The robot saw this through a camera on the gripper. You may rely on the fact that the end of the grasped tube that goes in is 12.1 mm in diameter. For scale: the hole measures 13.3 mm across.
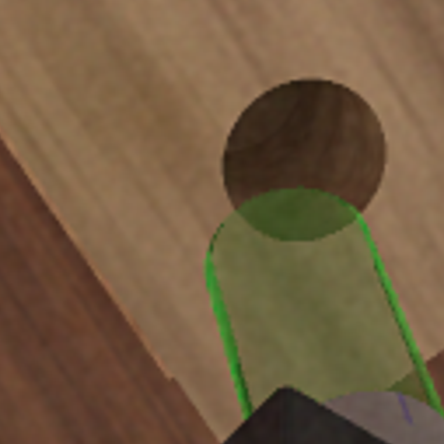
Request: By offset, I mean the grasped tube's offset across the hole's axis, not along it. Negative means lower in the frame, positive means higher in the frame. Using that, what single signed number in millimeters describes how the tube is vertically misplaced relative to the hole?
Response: -1.1 mm

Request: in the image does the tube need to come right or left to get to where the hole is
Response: right

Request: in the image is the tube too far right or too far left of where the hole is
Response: too far left

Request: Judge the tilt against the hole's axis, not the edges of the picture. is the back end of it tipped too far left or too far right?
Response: left

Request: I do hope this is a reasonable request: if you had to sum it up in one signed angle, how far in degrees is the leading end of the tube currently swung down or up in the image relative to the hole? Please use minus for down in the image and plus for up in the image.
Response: +11°
